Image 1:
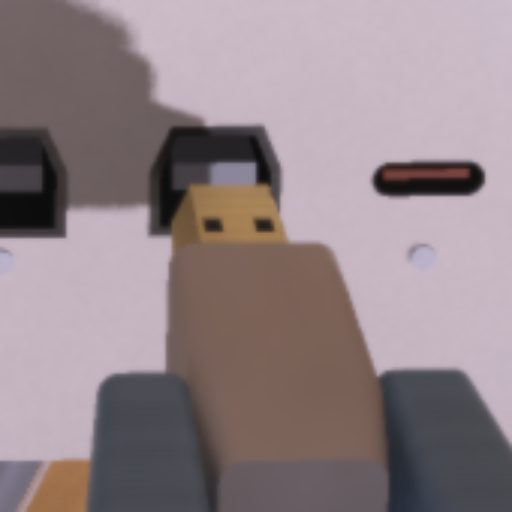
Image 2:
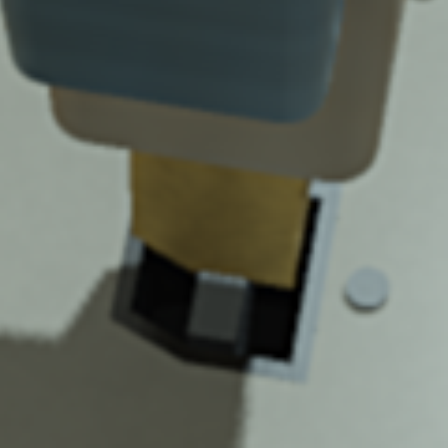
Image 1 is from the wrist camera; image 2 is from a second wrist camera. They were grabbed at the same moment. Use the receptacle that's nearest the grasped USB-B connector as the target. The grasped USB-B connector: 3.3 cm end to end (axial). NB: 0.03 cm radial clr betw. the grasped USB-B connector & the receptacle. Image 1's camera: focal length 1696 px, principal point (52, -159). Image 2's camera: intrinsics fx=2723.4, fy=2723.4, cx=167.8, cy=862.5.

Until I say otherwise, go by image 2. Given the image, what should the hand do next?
It's lined up and straight, so slide it straight in.
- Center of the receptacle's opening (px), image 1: (215, 181)
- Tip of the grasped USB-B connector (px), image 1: (226, 228)
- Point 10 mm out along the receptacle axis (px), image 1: (232, 251)
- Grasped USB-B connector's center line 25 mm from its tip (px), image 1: (279, 451)
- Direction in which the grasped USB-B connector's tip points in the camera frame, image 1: [-0.03, -0.31, 0.95]
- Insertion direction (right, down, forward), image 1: [-0.03, -0.31, 0.95]
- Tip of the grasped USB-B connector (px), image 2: (225, 193)
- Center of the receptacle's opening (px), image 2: (224, 266)
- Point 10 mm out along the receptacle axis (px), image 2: (228, 159)
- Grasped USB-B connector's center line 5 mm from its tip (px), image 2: (227, 135)
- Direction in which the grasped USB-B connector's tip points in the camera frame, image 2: [0.00, 0.24, 0.97]
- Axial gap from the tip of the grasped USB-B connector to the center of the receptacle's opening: 7 mm
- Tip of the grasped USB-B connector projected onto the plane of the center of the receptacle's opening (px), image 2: (222, 267)
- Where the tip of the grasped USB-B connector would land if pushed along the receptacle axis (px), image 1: (214, 180)
